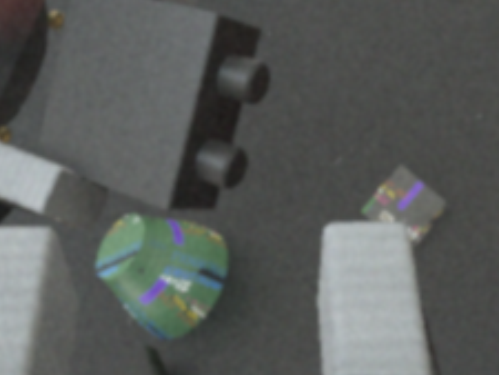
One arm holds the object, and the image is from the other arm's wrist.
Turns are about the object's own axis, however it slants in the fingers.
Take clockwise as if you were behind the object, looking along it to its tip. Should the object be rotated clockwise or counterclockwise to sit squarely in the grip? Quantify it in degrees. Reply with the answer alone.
Counterclockwise, 16°

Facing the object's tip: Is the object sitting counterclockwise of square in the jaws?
Yes
